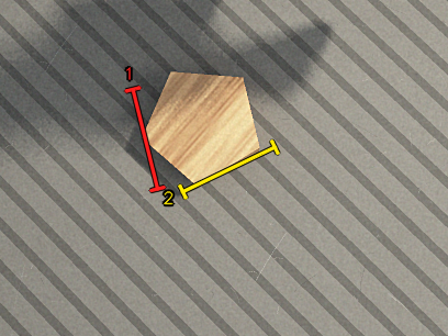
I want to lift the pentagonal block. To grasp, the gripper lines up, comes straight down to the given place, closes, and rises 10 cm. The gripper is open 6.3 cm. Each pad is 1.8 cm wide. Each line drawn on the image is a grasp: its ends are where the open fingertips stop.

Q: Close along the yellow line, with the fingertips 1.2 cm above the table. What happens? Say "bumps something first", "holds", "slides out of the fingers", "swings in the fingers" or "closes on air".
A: holds
